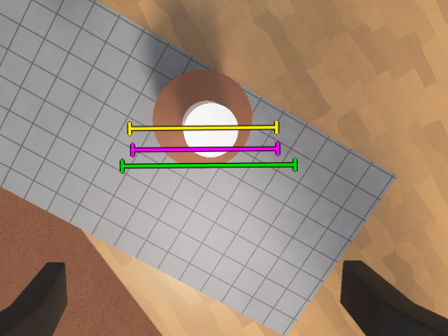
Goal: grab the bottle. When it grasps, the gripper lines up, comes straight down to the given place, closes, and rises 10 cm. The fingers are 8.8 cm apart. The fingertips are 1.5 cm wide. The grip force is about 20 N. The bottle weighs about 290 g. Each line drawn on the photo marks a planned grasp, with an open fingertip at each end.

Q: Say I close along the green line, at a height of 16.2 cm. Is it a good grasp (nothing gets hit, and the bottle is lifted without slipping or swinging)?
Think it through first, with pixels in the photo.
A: Open fingertips: [122, 166] and [295, 164]
Way in: clear.
Between the pads: nothing. They close 0.4 cm short of it.
Answer: No.
